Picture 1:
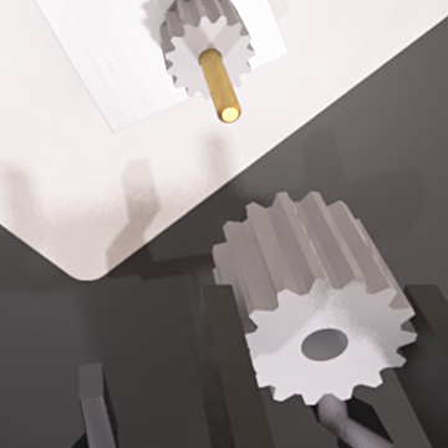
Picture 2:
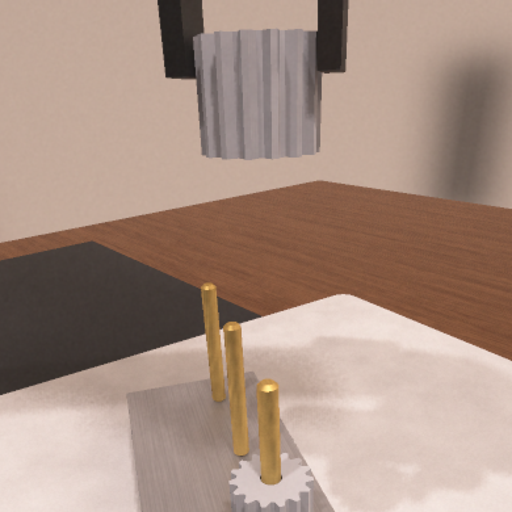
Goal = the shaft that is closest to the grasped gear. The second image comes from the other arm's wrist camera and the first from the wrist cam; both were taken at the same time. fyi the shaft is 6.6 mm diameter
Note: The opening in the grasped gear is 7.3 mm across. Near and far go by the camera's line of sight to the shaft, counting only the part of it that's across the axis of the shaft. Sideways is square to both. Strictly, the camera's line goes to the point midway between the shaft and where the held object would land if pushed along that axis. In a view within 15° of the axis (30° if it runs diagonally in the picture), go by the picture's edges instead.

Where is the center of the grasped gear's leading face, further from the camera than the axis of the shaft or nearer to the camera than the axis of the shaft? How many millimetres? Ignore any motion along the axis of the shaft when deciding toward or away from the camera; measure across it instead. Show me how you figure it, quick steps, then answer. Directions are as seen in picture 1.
Picture 1: leading end at (287, 253), shaft at (230, 114)
Picture 2: leading end at (260, 153), shaft at (267, 382)
Let g be the gap along the axis, d the offset away from picture 1's camera, and s the offset to the right in picture 1
s ≈ 1.2 mm
In picture 1 it looks 27.9 mm out along the axis: 0.5 g + 0.87 d - 0.01 s = 27.9
In picture 2 it looks 54.4 mm out along the axis: 0.87 g - 0.49 d + 0.1 s = 54.4
Solving: g = 60.8 mm, d = -2.9 mm
=> Nearer, 2.9 mm
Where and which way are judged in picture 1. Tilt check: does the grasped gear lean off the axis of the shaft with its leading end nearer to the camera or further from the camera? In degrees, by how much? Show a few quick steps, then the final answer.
Leading end at (287, 253)
20 mm back along its center line: (318, 331)
If it were straight, that would be at (317, 333)
The difference has a component of 1.7 px nearer to the camera
At about 4.28 px/mm, that's 1.7 / 4.28 = 0.4 mm
Its rear end leans asin(0.4 / 20) = 1° that way, so its leading end points further from the camera
=> Further, 1 degree
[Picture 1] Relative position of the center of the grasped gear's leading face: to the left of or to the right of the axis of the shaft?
Right
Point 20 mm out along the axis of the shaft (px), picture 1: (244, 153)
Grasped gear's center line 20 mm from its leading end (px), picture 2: (258, 52)
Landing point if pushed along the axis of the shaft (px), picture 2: (269, 376)
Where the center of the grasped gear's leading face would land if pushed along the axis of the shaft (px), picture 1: (231, 103)
